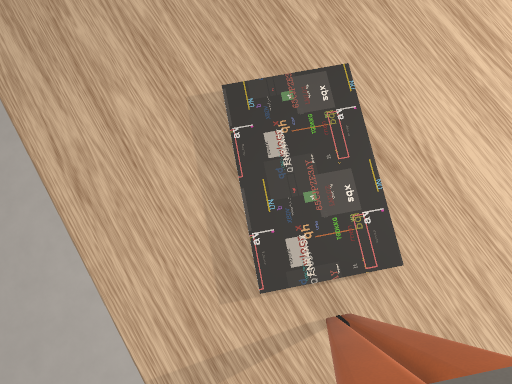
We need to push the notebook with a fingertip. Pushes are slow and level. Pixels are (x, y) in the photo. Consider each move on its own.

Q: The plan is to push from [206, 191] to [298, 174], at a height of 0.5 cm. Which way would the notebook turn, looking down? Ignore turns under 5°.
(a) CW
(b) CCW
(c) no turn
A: c

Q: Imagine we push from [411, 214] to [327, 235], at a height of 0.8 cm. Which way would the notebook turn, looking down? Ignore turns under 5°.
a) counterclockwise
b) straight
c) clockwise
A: c

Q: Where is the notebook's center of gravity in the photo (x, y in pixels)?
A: [305, 172]

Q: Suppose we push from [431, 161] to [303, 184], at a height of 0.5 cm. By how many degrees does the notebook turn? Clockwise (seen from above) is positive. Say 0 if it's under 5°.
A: 13

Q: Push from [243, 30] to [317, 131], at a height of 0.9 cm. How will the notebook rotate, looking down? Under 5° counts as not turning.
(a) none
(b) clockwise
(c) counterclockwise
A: b

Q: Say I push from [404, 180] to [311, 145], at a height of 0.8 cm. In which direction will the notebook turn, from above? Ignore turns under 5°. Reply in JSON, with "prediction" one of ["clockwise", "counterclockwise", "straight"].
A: {"prediction": "counterclockwise"}

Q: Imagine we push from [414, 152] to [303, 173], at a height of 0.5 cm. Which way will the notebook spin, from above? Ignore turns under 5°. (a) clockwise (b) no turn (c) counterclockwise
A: b

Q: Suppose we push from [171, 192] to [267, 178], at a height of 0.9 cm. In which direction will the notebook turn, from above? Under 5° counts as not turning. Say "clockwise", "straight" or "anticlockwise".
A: straight

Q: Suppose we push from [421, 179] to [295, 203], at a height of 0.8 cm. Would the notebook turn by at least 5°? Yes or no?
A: Yes

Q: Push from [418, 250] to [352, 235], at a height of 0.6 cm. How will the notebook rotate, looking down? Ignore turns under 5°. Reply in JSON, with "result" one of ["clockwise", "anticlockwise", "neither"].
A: {"result": "clockwise"}
